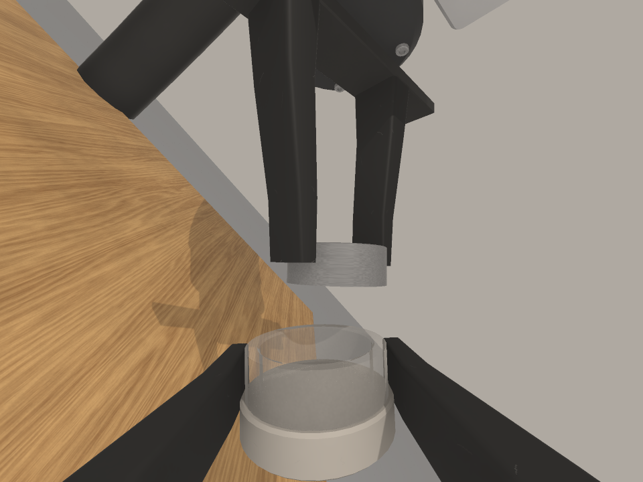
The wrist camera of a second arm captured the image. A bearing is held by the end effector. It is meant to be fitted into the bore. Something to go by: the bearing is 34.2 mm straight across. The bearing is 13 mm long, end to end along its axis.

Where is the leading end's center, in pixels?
(336, 283)
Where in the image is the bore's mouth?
(316, 341)
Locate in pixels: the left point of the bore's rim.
(260, 342)
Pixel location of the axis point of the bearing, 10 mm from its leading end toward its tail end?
(336, 254)
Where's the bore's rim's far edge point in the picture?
(317, 327)
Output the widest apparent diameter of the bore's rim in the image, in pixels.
113
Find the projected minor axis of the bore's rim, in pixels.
36
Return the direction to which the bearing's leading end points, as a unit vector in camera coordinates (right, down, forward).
[-0.03, 0.99, -0.12]
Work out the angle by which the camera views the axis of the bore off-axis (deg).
73
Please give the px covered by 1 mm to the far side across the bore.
1.0
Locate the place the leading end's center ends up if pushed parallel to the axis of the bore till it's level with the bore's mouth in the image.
(337, 333)
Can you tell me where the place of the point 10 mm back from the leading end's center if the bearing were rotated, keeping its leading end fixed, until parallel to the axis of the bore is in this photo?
(335, 254)
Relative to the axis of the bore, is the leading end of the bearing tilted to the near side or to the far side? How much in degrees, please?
3 degrees to the near side
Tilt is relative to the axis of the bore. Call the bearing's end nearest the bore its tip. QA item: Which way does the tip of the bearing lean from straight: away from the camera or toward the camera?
The tip leans 3° toward the camera.
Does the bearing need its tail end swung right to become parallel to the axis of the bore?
No
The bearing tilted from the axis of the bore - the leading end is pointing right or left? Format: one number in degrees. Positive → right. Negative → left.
-3
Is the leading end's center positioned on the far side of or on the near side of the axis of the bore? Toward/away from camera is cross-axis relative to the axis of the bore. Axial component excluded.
Far side
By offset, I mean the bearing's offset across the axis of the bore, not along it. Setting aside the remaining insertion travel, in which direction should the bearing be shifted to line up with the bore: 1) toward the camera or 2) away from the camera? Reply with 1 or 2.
1
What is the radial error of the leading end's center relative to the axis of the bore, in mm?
10.5
